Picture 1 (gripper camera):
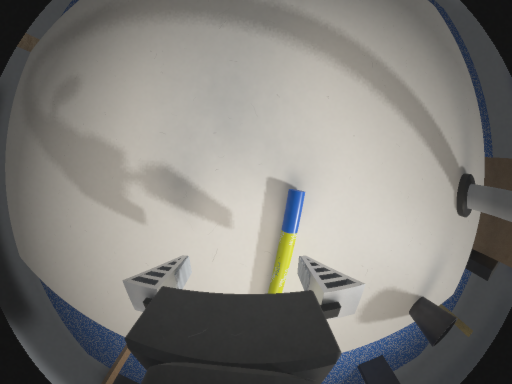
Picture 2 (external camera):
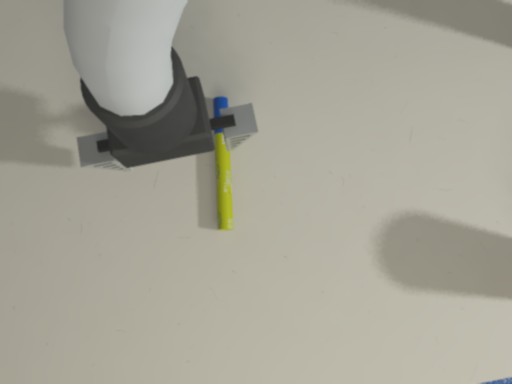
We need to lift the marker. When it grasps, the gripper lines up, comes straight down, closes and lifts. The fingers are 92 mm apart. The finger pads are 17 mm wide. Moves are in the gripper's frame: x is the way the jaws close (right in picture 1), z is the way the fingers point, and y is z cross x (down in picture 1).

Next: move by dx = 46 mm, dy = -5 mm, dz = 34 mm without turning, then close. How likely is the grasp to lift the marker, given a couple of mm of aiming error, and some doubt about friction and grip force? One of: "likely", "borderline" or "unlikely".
likely

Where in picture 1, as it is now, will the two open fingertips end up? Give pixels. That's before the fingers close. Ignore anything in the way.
(245, 244) and (332, 240)

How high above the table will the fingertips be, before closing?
6 mm
